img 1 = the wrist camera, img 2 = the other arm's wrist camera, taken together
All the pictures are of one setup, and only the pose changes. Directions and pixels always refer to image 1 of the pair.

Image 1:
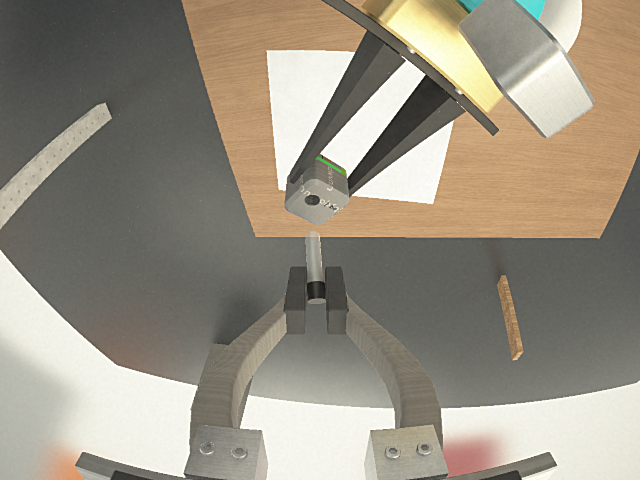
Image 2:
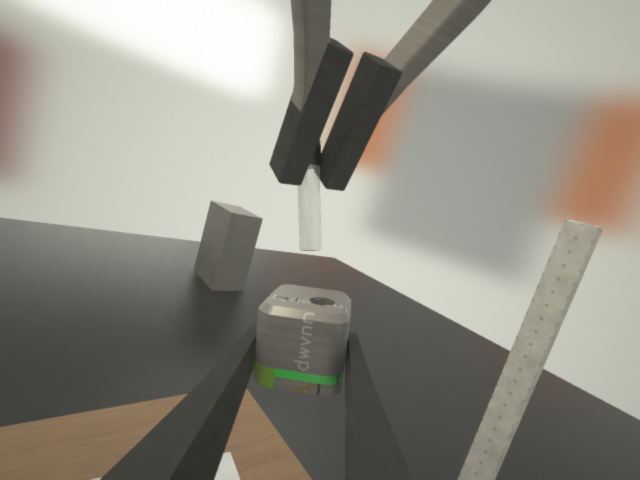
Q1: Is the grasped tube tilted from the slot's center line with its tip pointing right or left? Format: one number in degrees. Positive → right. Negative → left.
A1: -4

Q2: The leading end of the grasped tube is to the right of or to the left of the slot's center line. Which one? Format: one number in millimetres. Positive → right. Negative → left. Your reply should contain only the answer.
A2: 0

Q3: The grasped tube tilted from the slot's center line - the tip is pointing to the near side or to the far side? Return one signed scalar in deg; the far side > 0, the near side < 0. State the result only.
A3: -9

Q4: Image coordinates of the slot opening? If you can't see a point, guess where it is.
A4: [312, 200]

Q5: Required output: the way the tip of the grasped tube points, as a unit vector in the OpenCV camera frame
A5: [-0.07, -0.88, 0.47]

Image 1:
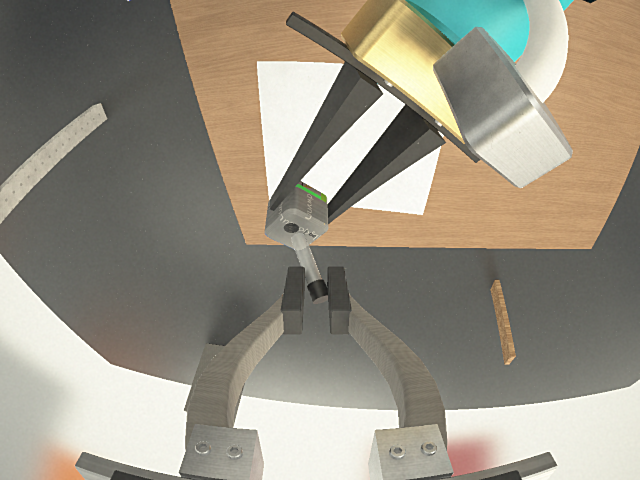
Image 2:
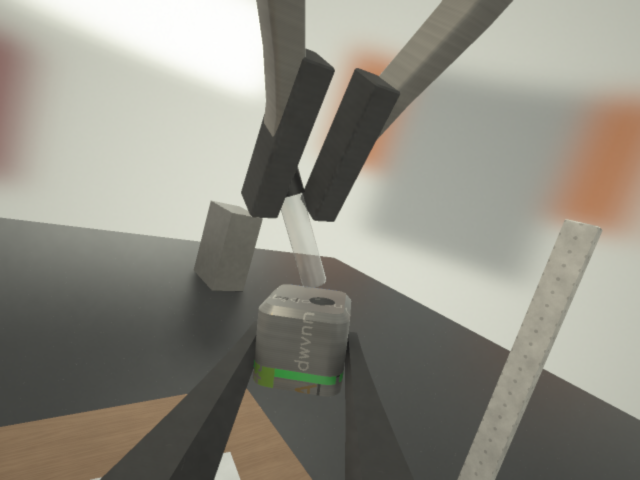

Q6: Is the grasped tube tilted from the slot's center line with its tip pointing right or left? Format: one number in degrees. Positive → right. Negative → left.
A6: -20

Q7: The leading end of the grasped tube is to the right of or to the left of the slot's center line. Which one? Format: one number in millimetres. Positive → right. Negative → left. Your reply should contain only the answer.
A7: 4

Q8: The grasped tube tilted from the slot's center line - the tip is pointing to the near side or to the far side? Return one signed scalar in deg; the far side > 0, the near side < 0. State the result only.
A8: -6

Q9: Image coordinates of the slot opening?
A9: [291, 228]

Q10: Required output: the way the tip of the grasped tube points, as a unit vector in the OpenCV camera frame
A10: [-0.34, -0.82, 0.46]

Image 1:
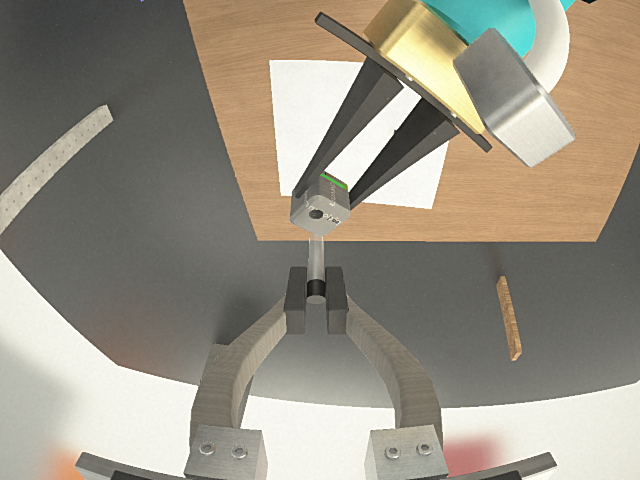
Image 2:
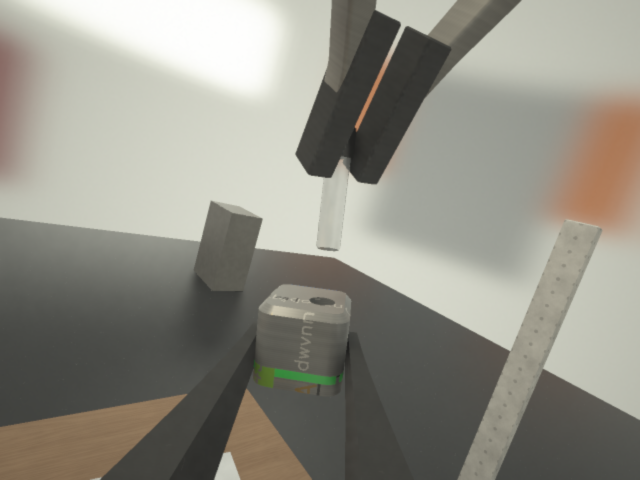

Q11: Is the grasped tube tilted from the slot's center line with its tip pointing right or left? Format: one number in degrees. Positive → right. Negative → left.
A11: 0

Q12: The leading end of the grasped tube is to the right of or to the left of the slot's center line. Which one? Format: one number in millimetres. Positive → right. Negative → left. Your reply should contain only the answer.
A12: 0

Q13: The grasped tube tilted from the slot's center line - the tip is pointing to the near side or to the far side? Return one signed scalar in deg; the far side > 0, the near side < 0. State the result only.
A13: 0

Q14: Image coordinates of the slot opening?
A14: [316, 214]

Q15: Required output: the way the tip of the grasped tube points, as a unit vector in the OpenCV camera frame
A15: [0.00, -0.79, 0.61]

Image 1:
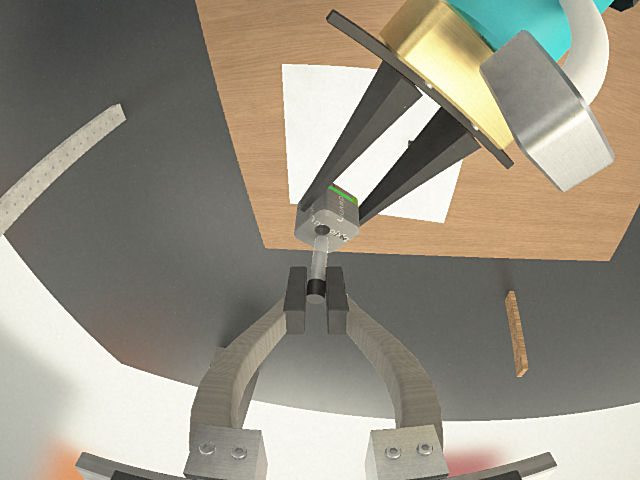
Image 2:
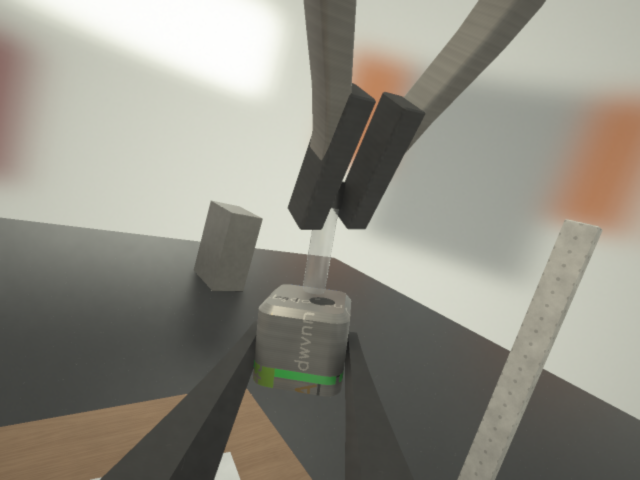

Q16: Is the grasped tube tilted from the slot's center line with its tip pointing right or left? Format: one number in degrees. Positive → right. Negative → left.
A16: 3

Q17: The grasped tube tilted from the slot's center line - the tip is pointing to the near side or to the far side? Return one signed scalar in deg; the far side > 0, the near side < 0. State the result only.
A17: 1

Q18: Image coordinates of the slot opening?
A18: [322, 230]

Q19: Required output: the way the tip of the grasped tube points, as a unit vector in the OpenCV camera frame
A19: [0.10, -0.76, 0.64]

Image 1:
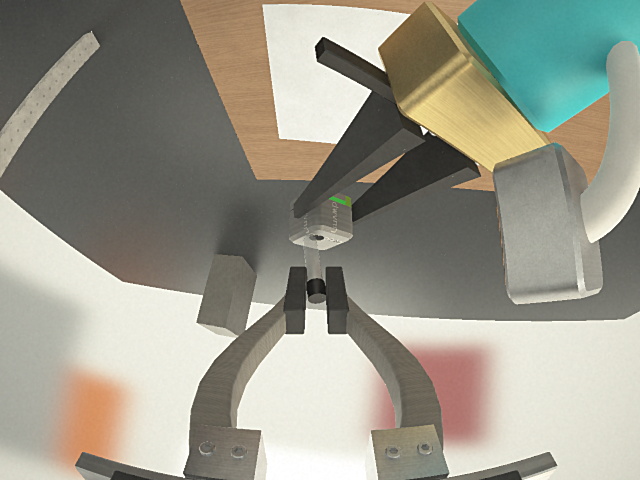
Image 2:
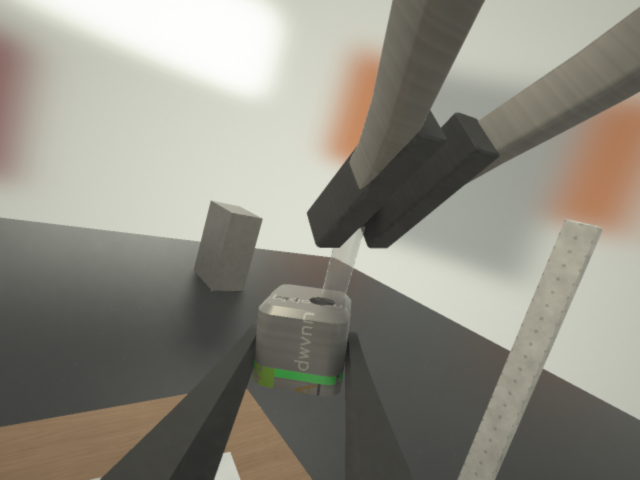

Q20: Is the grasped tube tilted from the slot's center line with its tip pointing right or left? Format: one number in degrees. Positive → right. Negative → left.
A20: -6

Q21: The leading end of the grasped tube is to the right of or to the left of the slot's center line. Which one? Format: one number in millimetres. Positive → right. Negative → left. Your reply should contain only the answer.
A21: -4

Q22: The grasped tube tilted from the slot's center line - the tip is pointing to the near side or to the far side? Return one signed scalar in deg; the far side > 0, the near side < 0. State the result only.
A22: 21

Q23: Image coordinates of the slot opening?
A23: [316, 237]

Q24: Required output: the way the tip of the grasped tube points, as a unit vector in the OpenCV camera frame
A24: [-0.11, -0.74, 0.66]
